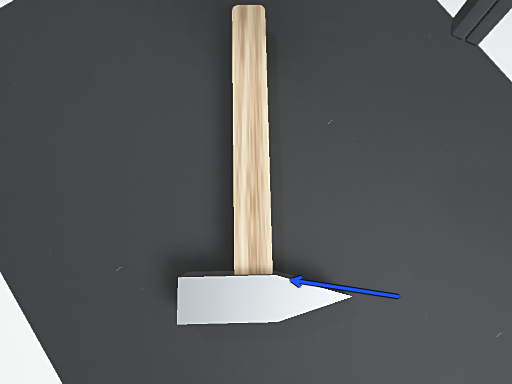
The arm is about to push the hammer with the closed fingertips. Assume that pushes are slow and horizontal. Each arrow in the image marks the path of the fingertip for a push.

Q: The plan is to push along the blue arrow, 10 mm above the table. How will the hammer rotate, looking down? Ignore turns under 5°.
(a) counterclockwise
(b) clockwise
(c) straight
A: c
